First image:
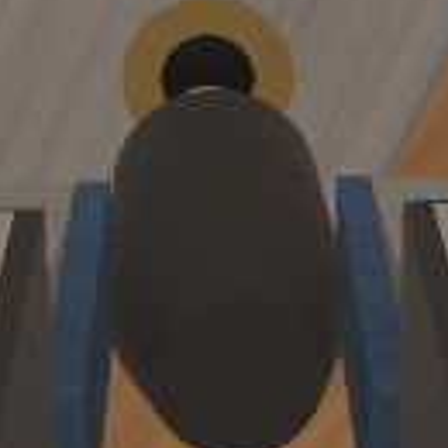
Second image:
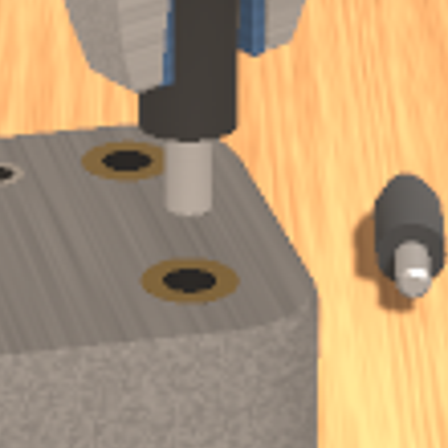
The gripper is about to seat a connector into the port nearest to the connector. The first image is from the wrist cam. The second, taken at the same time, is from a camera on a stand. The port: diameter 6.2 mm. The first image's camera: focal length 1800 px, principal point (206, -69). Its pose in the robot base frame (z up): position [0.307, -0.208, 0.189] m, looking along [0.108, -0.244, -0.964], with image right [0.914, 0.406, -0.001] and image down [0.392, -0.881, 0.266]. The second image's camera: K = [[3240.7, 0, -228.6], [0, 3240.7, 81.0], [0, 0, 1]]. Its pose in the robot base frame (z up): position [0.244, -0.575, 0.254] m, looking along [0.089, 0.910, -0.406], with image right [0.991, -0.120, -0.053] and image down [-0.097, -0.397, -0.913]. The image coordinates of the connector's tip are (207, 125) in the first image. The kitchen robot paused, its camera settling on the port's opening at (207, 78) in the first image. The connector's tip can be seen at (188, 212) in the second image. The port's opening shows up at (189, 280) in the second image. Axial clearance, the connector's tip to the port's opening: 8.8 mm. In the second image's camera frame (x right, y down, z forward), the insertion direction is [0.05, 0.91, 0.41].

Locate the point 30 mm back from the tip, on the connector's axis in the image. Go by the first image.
(232, 337)

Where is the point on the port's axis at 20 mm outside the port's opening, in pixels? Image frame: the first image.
(207, 203)

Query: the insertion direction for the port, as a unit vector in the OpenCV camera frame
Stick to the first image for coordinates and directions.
[0.00, -0.27, 0.96]

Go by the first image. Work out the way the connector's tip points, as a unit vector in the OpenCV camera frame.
[-0.04, -0.22, 0.98]

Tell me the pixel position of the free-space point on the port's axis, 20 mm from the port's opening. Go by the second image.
(189, 125)

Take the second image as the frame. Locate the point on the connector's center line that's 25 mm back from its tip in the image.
(188, 8)

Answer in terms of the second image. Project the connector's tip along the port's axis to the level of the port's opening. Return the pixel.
(188, 279)

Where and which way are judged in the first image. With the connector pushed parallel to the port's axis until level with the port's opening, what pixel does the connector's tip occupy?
(207, 75)

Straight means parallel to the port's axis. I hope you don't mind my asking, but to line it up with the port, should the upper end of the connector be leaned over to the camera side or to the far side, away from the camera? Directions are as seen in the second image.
Camera side

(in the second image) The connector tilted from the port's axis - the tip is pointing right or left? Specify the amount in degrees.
0°
